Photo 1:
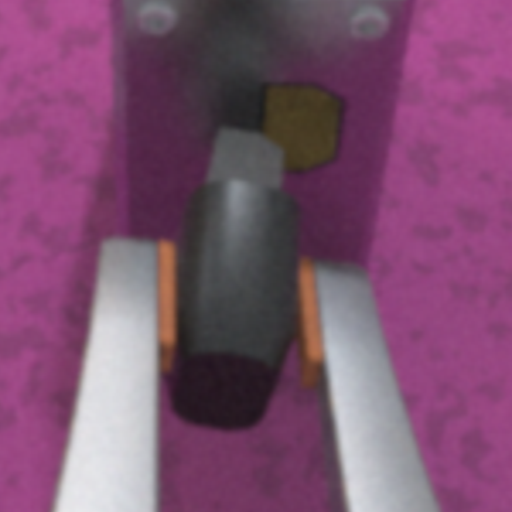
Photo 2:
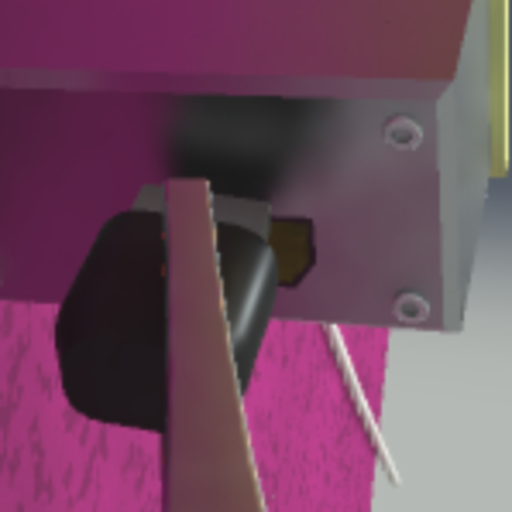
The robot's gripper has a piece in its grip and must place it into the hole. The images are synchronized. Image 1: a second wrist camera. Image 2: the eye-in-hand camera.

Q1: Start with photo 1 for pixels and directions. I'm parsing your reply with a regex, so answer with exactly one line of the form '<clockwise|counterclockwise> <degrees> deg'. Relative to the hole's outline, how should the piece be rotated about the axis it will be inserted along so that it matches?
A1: counterclockwise 8 deg

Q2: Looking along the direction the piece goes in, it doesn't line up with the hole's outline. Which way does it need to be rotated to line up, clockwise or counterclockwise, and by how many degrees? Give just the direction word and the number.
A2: counterclockwise 8

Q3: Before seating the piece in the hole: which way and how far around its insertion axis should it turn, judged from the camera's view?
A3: counterclockwise 8°

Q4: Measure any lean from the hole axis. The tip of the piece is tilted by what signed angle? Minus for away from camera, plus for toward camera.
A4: -2°

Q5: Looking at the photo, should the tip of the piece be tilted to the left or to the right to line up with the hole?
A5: To the left.

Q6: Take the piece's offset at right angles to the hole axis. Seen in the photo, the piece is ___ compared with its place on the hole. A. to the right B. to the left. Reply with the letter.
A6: B

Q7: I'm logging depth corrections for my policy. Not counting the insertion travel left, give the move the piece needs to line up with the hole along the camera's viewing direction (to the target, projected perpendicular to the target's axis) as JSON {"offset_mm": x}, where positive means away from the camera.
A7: {"offset_mm": -2.5}
